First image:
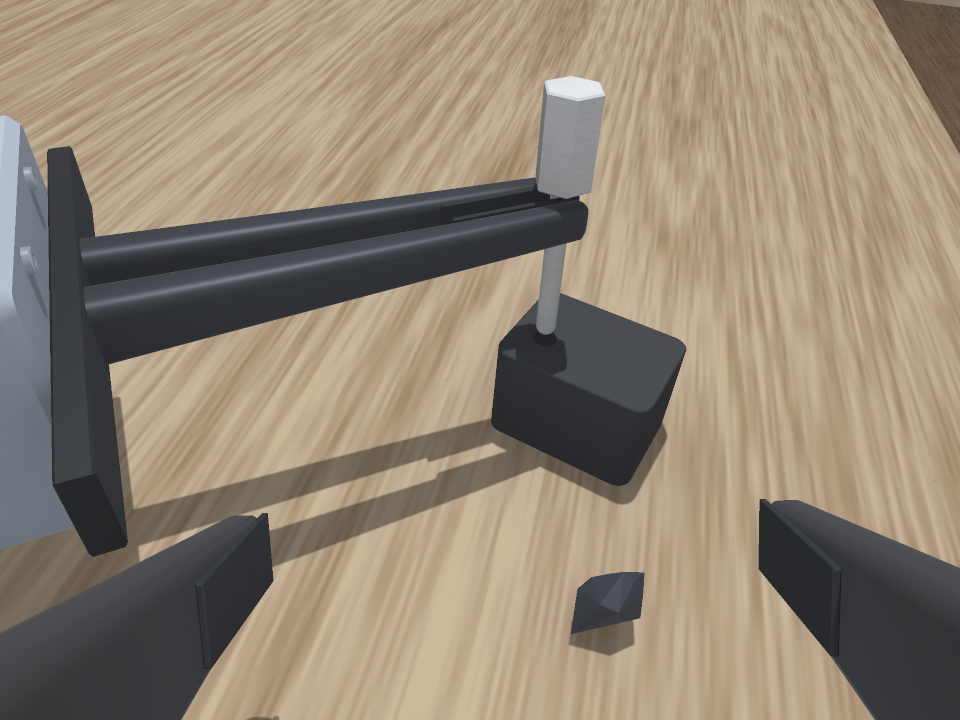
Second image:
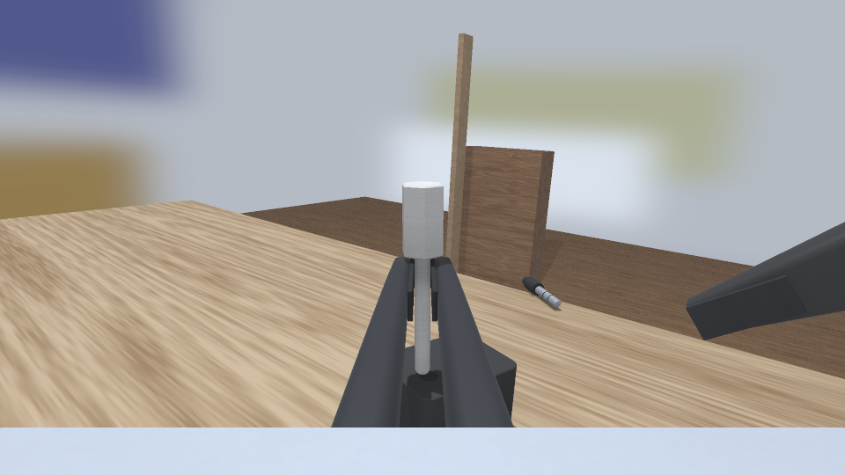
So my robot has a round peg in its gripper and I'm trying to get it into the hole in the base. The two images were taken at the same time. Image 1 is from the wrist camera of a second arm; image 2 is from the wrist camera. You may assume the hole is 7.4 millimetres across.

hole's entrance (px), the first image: (545, 338)
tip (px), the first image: (545, 332)
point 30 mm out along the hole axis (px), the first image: (557, 256)
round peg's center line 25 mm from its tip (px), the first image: (553, 263)
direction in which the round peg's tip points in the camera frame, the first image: [-0.04, 0.76, 0.65]
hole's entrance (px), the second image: (428, 375)
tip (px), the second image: (422, 373)
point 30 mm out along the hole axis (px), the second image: (432, 304)
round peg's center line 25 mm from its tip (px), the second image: (422, 315)
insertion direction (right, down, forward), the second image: [-0.04, 0.97, 0.24]
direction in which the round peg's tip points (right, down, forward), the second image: [0.00, 0.97, 0.25]
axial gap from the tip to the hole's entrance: 0 mm
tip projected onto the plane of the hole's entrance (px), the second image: (422, 373)
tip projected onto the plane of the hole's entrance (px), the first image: (544, 332)
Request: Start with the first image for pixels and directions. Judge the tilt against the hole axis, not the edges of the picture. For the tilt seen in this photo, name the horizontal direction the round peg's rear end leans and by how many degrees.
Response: Left, 1.6°
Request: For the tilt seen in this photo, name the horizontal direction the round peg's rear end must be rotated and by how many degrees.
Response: Right, 1.6°
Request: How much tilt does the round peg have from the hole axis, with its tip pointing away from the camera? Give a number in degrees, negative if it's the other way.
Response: -1.9
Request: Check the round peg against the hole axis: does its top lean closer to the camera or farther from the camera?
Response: farther
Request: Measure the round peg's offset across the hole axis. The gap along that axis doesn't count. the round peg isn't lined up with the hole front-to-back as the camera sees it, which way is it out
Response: back, away from the camera
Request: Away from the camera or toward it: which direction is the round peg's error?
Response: Away from the camera.
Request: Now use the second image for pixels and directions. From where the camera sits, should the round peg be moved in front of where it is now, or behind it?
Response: in front
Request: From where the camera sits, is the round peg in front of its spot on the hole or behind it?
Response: behind
